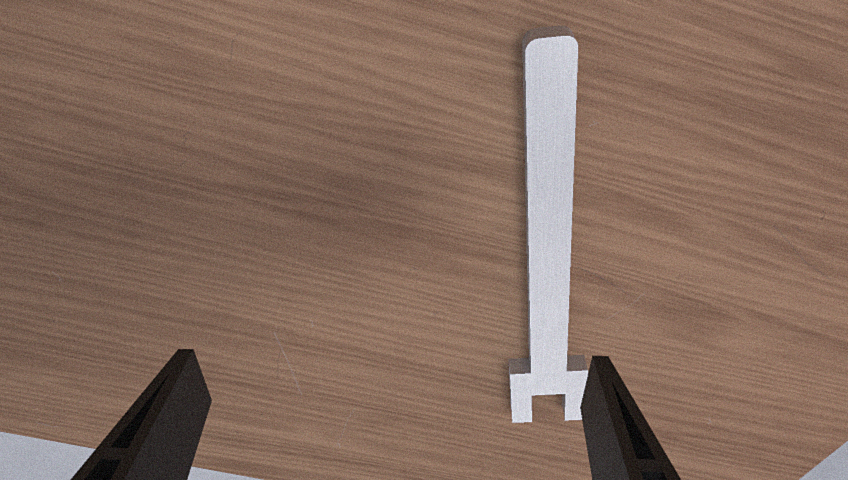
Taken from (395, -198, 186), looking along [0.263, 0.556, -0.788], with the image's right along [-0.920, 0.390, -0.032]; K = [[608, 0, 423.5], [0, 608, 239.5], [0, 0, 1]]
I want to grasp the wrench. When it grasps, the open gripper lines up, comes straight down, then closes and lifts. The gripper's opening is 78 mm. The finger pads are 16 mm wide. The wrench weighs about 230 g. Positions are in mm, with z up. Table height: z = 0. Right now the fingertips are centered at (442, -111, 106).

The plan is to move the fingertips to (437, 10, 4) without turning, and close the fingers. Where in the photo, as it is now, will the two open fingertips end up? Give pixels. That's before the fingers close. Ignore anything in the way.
(445, 359) and (621, 362)

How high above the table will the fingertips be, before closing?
4 mm

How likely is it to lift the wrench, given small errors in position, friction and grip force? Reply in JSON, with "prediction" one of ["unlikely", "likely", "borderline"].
{"prediction": "likely"}

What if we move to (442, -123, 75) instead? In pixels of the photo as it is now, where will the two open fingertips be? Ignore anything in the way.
(213, 241) and (549, 245)

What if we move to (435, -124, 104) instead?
(192, 320) and (600, 326)

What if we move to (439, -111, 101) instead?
(222, 355) and (596, 361)

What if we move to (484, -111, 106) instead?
(45, 420) and (392, 427)

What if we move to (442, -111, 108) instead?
(201, 384) and (587, 391)

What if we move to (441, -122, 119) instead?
(147, 395) and (589, 404)

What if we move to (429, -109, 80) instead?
(286, 283) and (621, 288)
